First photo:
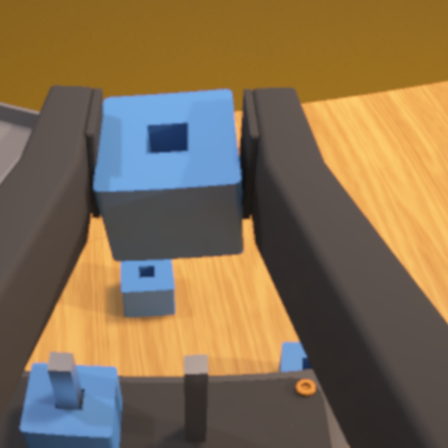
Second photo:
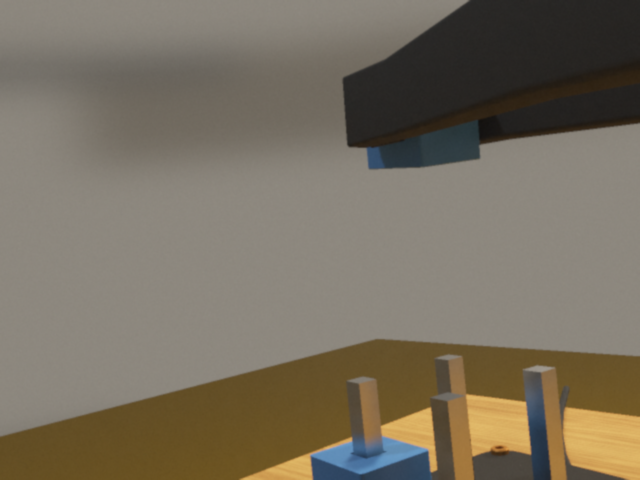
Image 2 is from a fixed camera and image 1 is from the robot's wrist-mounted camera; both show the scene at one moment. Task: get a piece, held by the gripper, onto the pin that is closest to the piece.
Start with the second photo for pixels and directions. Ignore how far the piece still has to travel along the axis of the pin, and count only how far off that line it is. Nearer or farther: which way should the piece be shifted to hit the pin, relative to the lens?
Farther
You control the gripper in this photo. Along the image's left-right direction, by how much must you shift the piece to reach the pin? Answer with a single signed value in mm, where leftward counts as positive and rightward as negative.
-1.6 mm
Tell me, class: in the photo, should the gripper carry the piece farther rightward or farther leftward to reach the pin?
It should carry it farther rightward.
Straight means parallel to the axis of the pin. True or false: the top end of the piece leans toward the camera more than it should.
True
